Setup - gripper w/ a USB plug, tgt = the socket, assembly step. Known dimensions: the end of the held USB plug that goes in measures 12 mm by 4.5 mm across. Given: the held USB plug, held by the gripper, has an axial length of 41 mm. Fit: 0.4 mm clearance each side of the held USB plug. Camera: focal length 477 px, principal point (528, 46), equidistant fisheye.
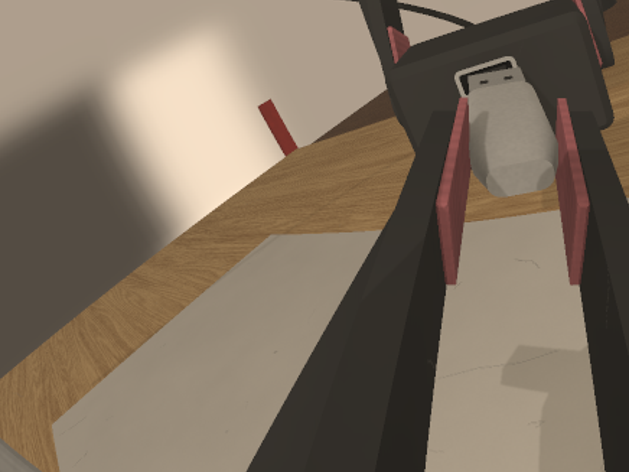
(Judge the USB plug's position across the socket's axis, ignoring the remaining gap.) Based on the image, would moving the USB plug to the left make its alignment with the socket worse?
No
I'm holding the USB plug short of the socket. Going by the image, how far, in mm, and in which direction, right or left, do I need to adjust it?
1.8 mm, left
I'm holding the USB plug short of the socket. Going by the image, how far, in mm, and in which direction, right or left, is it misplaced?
1.8 mm, right
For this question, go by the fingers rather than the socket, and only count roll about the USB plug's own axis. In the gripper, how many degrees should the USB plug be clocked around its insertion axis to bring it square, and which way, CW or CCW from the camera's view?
8° CW
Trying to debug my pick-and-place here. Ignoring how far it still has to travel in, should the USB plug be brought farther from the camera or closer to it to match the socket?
Farther
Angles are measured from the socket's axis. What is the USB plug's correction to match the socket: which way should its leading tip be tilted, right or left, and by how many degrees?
Right, 8 degrees
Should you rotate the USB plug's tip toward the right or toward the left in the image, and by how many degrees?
Toward the right, 8°
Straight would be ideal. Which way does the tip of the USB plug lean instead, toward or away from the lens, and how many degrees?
Toward the lens, 2°
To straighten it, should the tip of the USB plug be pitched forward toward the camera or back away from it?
The tip should be pitched back away from the camera.
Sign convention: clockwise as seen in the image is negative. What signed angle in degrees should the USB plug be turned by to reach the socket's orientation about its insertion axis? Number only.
10
